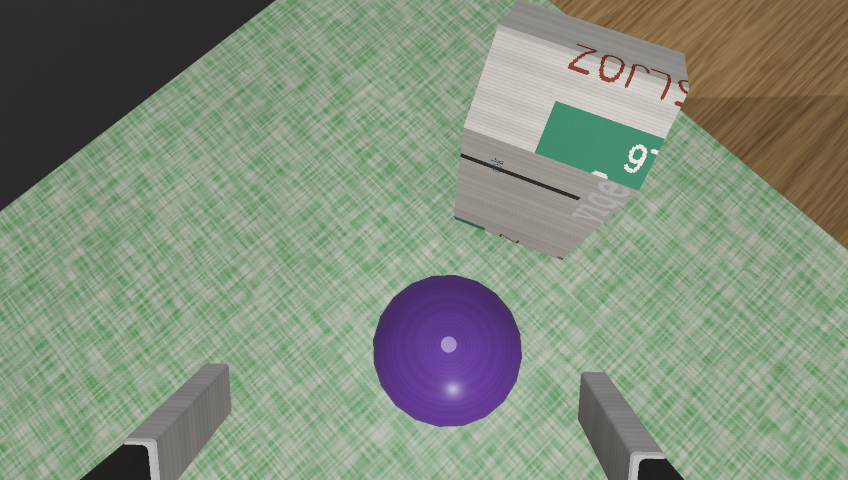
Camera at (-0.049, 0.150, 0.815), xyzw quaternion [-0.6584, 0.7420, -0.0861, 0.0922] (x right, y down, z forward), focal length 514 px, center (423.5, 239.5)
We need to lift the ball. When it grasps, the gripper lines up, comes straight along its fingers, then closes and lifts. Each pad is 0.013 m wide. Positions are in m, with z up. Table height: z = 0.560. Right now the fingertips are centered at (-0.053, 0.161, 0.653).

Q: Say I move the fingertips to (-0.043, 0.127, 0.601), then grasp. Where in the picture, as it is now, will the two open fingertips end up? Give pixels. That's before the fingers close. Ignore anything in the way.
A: (360, 349) and (622, 355)

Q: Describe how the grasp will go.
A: It's held firmly, and lifts cleanly.

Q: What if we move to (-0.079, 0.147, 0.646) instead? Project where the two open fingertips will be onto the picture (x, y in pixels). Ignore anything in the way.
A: (285, 467) and (633, 477)

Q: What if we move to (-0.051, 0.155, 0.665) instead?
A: (234, 377) and (610, 386)

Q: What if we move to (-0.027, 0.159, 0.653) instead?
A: (234, 303) and (568, 309)

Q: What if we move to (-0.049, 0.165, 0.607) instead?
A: (264, 374) and (535, 381)

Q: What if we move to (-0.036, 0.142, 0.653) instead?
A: (289, 323) and (628, 330)

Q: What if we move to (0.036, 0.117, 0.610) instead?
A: (366, 158) and (615, 161)

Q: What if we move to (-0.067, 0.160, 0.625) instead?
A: (264, 426) and (567, 433)

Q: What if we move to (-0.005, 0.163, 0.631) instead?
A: (243, 251) and (530, 256)
